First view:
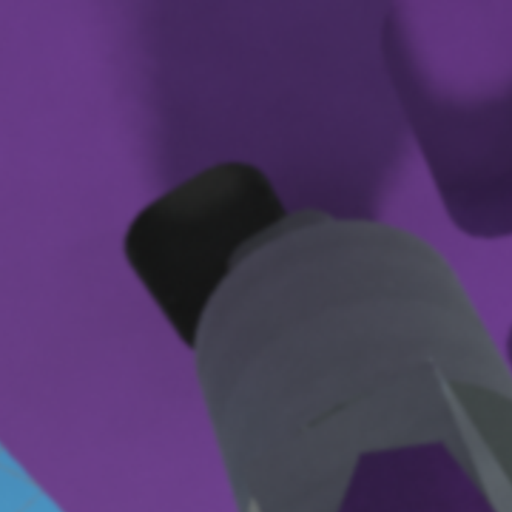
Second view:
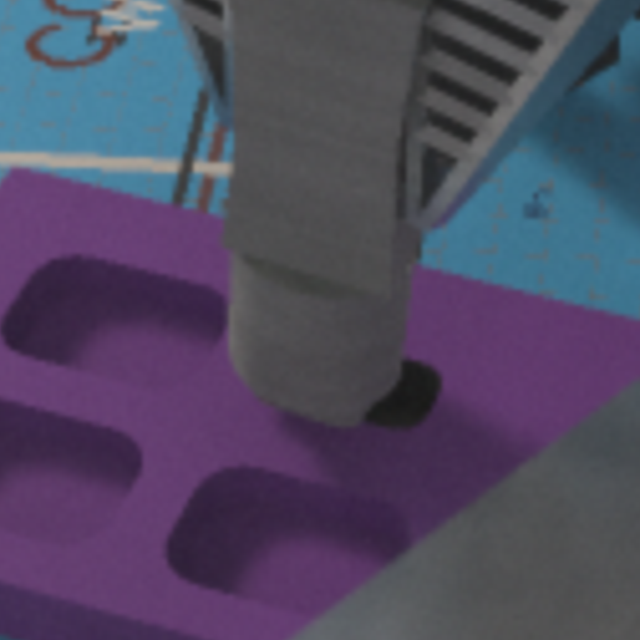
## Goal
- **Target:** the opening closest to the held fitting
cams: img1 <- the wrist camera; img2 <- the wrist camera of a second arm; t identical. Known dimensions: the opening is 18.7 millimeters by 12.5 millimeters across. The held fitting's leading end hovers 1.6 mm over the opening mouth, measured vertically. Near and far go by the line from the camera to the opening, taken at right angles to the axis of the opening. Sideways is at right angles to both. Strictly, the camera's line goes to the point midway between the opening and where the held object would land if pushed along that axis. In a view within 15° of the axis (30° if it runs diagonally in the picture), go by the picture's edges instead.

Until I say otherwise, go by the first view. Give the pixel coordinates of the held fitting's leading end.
(310, 289)

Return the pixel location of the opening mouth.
(223, 263)

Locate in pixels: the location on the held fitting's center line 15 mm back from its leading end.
(356, 397)

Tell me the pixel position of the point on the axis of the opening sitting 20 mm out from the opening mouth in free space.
(317, 421)

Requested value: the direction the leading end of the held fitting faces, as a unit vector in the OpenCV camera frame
[-0.21, -0.62, 0.75]

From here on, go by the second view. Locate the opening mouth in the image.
(371, 386)

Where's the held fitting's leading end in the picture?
(313, 393)

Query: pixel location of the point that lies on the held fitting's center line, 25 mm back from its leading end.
(323, 254)

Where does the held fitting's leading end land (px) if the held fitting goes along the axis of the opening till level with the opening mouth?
(315, 400)

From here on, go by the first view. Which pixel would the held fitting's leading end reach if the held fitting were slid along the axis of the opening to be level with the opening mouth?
(303, 278)

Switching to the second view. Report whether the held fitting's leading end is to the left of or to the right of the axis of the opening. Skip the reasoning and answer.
left

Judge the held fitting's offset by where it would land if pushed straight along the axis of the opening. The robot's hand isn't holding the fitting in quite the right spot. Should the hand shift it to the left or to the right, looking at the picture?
It should shift it to the right.

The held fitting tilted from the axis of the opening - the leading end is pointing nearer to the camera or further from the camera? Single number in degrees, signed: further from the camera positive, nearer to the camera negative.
-1

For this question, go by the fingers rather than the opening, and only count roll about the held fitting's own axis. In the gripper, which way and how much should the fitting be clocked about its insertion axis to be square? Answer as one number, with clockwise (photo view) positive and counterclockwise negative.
18°

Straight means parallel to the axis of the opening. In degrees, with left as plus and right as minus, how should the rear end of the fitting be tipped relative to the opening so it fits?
+10°

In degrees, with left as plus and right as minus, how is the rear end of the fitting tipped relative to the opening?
-10°

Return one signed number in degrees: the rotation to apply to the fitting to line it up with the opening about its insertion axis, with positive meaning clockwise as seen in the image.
4

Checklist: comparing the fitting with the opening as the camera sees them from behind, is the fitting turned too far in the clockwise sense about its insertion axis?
No

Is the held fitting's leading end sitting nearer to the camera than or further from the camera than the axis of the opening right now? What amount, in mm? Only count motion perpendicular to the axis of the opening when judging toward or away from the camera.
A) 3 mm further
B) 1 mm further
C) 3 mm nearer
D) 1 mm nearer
D

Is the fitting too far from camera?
No

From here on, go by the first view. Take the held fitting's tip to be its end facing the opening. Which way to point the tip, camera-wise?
Toward the camera.

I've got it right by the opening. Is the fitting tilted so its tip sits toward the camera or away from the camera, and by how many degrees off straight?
Tip away from the camera, 8°

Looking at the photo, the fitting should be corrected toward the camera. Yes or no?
Yes

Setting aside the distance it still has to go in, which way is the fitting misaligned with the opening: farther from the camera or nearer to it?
Farther
